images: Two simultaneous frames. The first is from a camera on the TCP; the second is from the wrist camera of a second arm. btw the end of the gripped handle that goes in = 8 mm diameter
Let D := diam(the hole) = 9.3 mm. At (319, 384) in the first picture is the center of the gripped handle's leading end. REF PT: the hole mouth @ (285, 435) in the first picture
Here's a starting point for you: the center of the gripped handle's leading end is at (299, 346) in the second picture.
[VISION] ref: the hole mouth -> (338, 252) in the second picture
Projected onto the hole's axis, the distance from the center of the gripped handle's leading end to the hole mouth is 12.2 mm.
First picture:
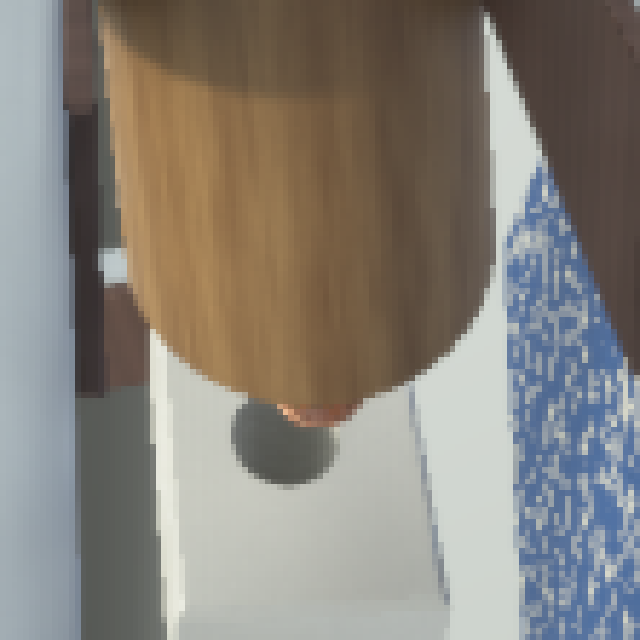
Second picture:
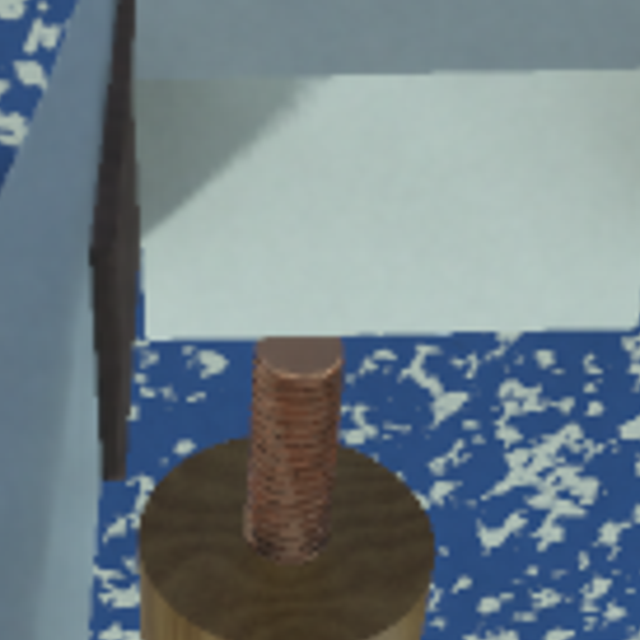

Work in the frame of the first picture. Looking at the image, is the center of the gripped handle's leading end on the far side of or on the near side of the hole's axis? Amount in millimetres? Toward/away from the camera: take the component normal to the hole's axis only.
2.6 mm to the near side
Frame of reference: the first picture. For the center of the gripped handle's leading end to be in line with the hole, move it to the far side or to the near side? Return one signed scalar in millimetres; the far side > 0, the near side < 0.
2.6
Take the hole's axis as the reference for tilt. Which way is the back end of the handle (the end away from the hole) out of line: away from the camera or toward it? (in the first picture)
Toward it
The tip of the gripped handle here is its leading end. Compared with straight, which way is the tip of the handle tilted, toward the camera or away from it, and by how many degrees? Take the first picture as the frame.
Away from the camera, 4.0°
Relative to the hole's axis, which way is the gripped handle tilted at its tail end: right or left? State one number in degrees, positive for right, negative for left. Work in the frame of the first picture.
-4.5
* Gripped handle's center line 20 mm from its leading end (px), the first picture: (309, 247)
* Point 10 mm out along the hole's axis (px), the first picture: (289, 368)
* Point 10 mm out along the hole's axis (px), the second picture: (336, 342)
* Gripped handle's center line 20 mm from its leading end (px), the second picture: (287, 521)
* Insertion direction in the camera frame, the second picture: [-0.01, -0.85, -0.52]
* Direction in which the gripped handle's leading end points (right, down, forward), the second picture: [0.04, -0.89, -0.45]
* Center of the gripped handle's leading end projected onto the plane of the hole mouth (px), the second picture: (300, 236)
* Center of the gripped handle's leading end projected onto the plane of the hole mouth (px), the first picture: (313, 466)
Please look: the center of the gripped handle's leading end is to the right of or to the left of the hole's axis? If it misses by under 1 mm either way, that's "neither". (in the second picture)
Left
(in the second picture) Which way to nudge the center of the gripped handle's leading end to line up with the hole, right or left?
Right
